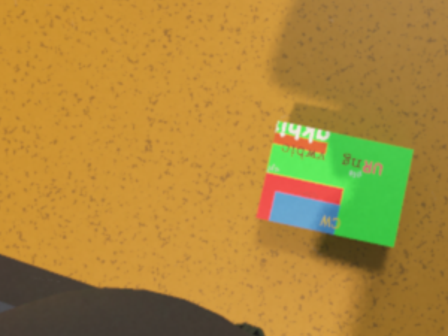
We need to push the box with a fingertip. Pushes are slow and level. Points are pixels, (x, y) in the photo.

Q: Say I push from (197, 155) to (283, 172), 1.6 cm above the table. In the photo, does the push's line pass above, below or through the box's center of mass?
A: Through it

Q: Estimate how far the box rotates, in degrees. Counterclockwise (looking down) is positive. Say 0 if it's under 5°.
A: 0
